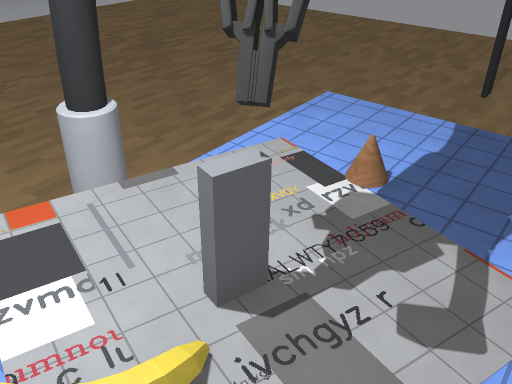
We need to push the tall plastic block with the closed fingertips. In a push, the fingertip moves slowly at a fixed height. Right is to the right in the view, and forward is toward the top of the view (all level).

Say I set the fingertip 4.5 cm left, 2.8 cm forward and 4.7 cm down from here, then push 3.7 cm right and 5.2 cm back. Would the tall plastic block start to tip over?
Yes.
